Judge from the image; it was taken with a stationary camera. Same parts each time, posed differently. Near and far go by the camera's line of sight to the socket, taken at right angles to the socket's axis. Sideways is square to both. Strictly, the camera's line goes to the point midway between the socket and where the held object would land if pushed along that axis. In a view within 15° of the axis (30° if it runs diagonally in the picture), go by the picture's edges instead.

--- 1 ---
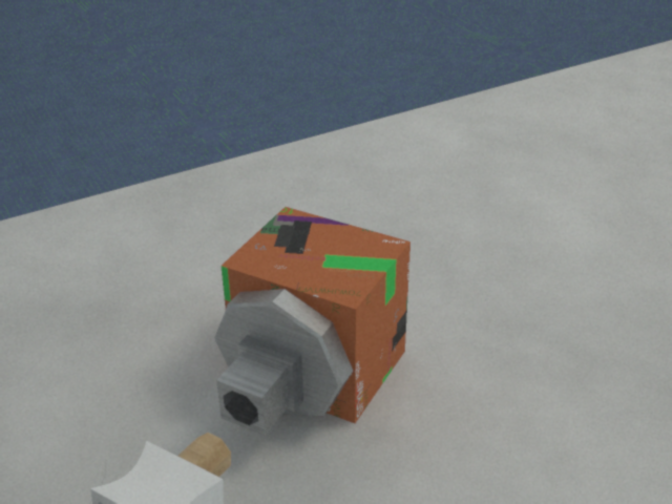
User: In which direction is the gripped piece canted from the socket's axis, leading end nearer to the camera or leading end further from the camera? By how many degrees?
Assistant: Further, 4 degrees
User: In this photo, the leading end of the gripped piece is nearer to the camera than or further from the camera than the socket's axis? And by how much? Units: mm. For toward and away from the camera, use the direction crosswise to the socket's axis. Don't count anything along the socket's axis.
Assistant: Nearer, 2 mm
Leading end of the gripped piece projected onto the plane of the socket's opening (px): (248, 410)
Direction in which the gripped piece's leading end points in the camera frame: [0.51, -0.41, 0.76]

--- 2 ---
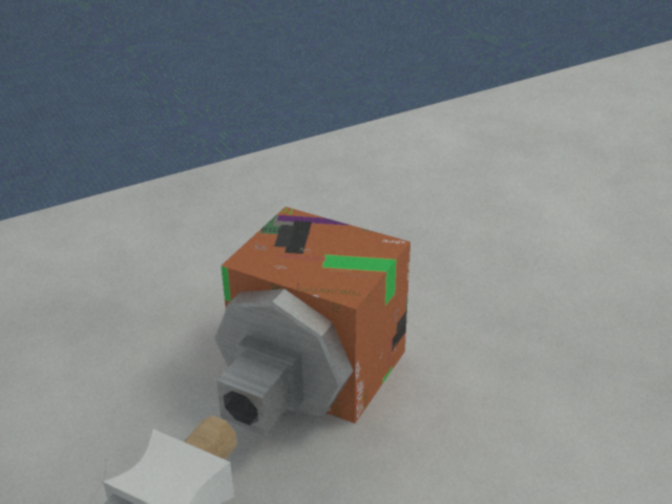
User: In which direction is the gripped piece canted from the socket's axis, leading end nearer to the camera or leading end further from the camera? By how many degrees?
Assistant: 0 degrees
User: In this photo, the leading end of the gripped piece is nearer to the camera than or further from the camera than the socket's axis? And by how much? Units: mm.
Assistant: 0 mm
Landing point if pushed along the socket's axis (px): (240, 408)
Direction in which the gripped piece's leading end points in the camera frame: [0.47, -0.50, 0.72]

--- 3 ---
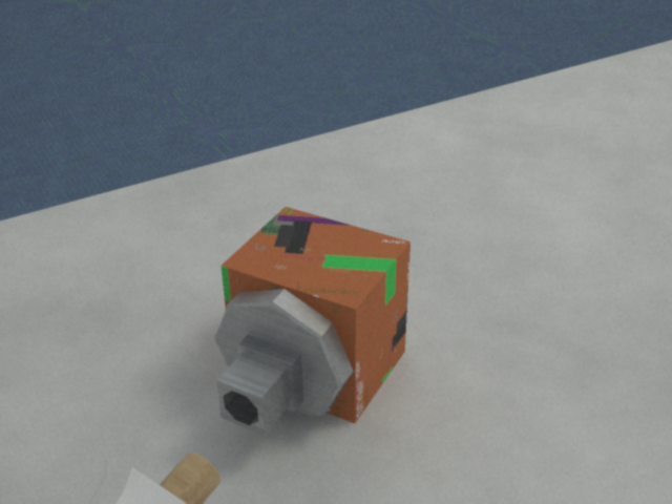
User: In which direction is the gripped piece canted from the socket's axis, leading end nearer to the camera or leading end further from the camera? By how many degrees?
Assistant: Nearer, 13 degrees
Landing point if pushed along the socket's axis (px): (250, 412)
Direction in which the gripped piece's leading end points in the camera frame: [0.57, -0.61, 0.55]

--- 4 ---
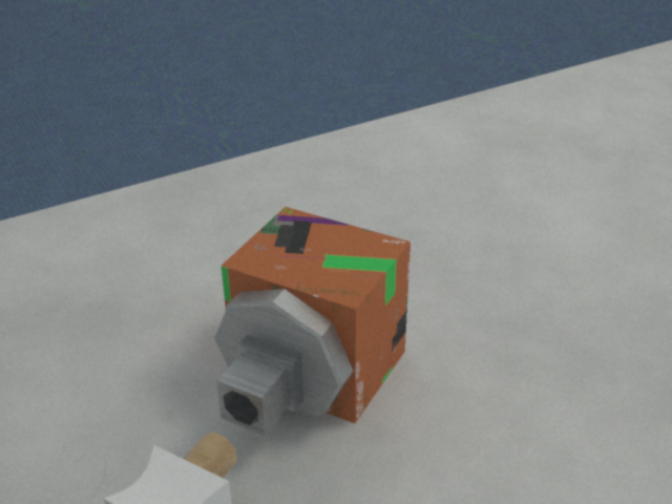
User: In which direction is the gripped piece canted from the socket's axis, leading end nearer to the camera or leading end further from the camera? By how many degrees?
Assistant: Nearer, 2 degrees
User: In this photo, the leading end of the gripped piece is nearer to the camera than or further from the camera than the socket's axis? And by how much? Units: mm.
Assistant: Further, 6 mm
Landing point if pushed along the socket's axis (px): (241, 423)
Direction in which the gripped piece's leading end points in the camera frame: [0.49, -0.52, 0.70]

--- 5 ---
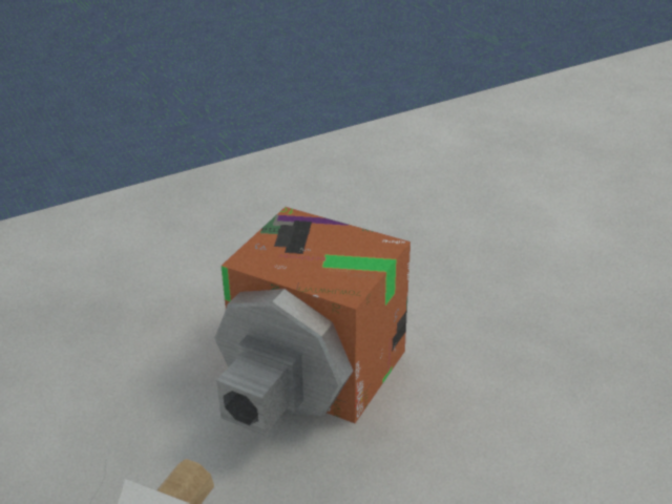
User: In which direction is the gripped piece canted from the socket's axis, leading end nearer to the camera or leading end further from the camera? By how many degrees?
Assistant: Nearer, 3 degrees
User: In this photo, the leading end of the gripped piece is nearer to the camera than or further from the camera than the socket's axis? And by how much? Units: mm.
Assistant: Further, 4 mm
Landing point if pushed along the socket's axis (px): (242, 420)
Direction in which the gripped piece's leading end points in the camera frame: [0.47, -0.55, 0.69]

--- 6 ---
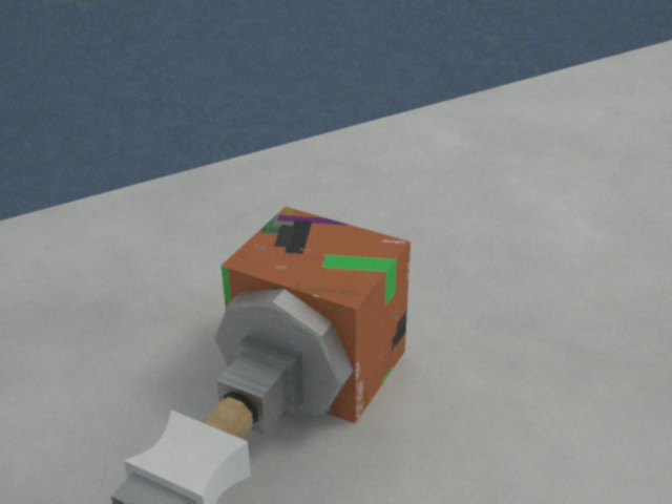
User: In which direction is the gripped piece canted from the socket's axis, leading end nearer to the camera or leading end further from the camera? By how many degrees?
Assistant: 0 degrees
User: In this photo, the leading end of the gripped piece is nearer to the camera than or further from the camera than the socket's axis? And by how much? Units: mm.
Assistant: 0 mm
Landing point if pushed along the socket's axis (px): (240, 408)
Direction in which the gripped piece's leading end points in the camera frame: [0.47, -0.51, 0.72]

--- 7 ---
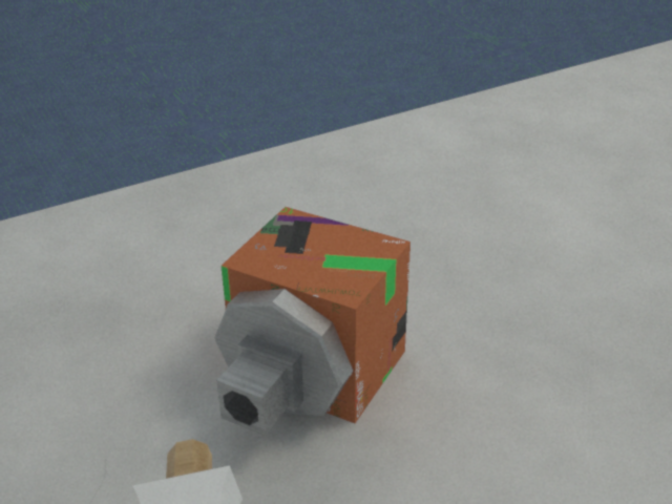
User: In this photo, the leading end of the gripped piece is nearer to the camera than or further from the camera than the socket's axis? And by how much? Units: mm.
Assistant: Nearer, 1 mm
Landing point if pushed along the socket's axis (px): (235, 400)
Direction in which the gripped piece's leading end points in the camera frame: [-0.11, -0.59, 0.80]

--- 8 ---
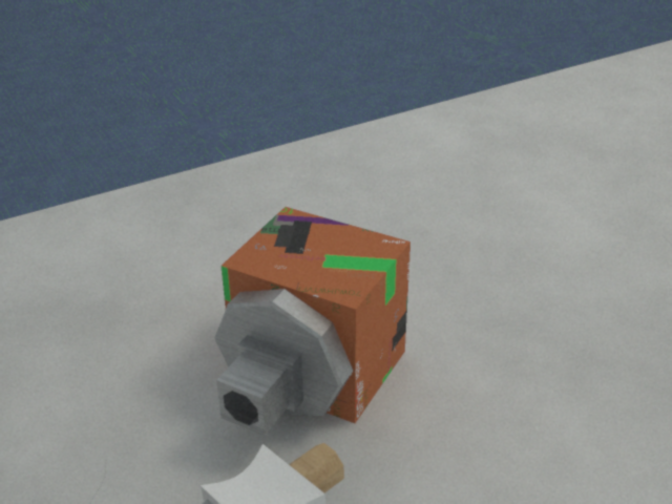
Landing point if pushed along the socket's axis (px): (338, 450)
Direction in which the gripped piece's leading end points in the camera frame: [0.73, -0.39, 0.56]
